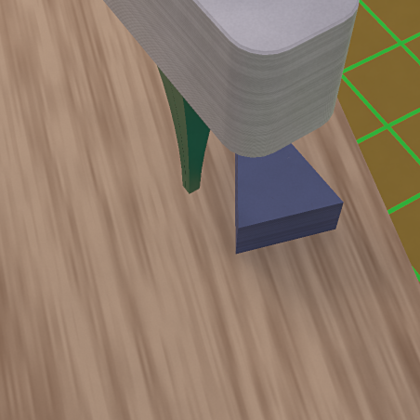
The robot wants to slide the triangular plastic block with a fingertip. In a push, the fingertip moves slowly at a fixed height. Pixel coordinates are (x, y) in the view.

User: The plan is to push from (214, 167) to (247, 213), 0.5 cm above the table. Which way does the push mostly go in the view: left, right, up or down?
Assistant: down

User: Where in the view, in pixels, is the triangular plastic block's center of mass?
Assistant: (269, 182)

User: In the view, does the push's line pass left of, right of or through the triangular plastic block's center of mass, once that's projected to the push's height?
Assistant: Left of it

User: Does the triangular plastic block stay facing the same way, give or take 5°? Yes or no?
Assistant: No
